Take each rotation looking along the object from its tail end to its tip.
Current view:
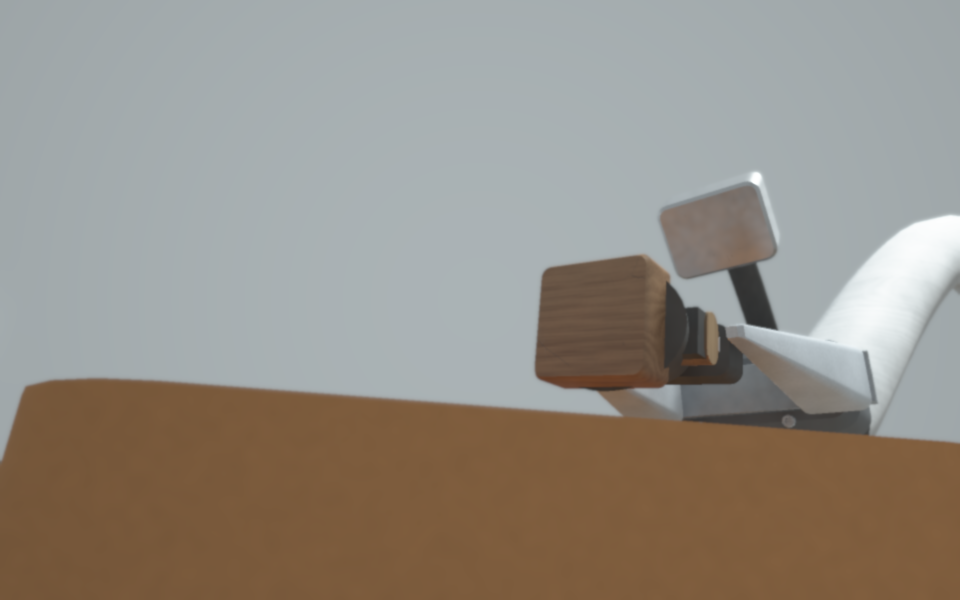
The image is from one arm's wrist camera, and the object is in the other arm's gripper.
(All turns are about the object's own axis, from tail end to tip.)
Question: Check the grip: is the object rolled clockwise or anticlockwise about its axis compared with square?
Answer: anticlockwise
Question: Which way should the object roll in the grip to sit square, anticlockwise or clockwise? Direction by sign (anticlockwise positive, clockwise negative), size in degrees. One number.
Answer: -6.0
